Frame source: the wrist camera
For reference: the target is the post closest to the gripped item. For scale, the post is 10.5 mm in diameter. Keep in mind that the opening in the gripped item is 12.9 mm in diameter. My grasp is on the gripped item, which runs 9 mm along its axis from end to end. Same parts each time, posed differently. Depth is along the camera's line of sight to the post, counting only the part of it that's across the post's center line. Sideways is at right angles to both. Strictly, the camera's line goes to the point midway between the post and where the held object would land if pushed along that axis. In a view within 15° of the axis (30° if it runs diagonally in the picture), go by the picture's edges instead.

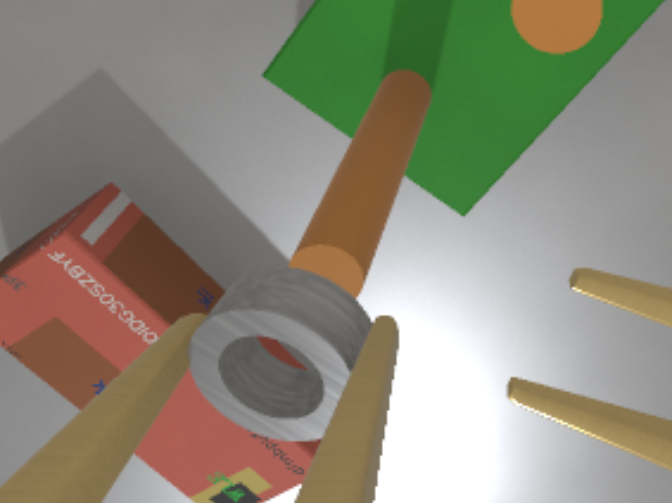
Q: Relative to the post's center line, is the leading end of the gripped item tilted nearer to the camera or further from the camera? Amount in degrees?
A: 4 degrees nearer
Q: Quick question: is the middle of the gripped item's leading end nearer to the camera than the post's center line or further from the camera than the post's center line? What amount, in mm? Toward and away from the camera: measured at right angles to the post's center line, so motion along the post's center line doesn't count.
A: 0.0 mm
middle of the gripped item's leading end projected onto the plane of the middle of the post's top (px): (325, 276)

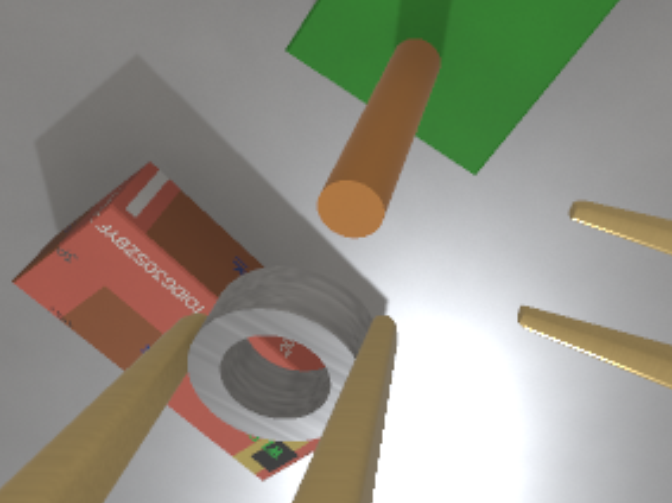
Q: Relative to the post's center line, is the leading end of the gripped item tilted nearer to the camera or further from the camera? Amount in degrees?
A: 0 degrees
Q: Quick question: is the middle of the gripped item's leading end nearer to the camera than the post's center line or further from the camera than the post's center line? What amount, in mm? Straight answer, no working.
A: 0.0 mm
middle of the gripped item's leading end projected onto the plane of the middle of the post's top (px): (350, 209)
